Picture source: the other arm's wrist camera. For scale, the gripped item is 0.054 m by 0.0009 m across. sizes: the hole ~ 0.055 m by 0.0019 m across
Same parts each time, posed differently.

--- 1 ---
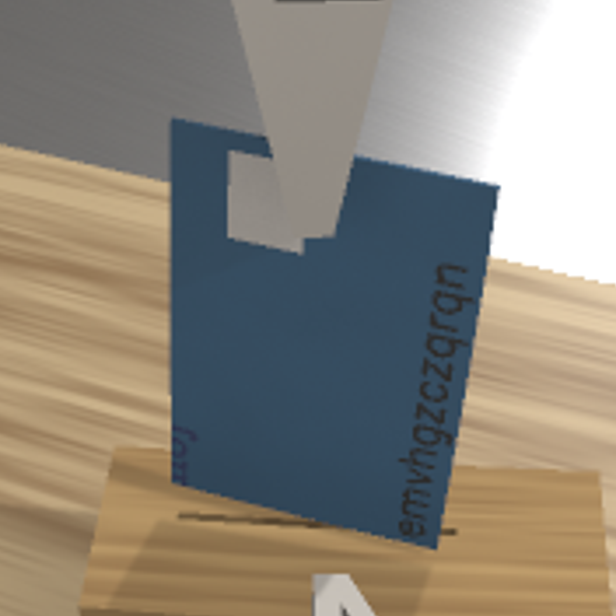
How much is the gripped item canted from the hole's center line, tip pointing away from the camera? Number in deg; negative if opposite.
0
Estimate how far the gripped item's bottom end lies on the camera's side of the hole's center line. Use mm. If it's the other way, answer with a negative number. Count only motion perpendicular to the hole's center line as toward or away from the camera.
0.5
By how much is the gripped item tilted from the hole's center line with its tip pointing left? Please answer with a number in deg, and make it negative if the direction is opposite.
3
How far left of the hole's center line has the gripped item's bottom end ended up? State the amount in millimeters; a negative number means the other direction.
2.7
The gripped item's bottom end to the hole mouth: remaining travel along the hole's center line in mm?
3.0 mm

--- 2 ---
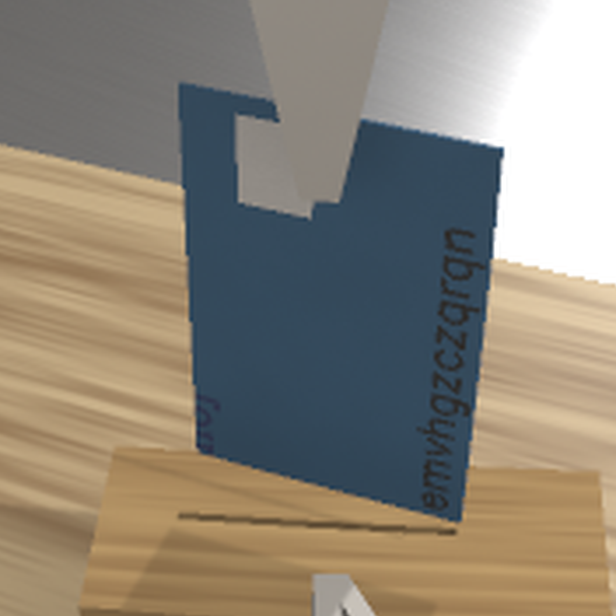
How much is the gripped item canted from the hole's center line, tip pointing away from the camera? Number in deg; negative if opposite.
0
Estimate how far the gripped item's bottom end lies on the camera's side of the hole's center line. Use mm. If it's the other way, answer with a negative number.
-2.3
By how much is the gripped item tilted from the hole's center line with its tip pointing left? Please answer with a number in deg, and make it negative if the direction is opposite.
0
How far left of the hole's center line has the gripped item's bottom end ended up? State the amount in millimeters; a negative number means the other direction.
-1.9
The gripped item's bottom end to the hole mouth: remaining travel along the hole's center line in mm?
8.5 mm

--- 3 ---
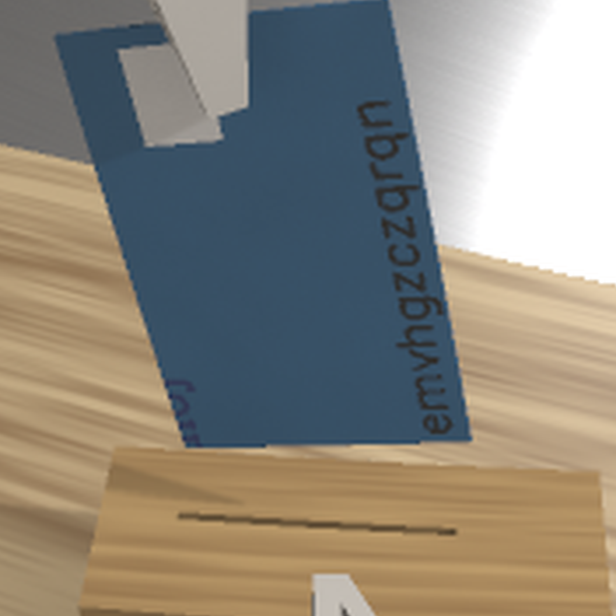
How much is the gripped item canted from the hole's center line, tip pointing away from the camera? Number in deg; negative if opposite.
-6
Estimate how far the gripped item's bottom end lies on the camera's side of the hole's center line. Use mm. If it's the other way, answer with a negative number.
4.6
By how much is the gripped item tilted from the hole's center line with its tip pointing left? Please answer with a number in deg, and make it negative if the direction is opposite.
-12
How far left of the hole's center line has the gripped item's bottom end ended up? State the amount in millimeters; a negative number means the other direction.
-1.3
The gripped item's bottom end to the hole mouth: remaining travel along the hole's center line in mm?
27.4 mm

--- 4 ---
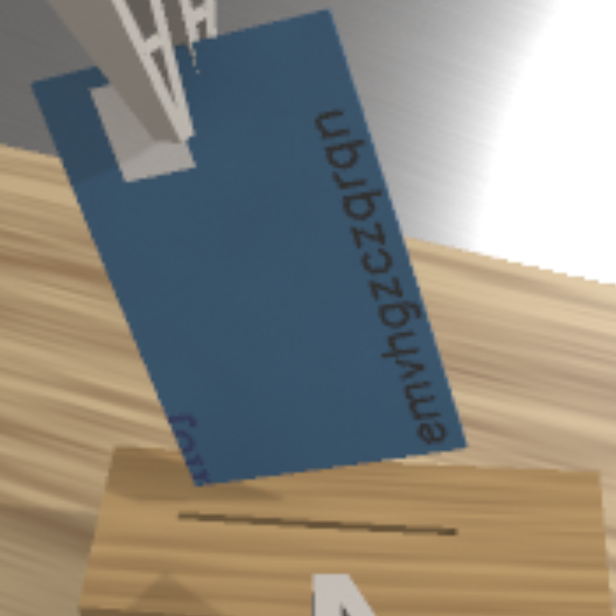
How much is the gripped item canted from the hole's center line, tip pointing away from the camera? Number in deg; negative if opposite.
-12
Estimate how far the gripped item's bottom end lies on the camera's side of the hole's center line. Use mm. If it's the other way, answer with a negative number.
1.9
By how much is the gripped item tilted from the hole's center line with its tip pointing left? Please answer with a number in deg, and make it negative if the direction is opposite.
-18
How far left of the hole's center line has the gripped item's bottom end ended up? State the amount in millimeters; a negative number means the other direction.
-2.0
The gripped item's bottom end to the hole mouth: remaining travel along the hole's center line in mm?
18.5 mm
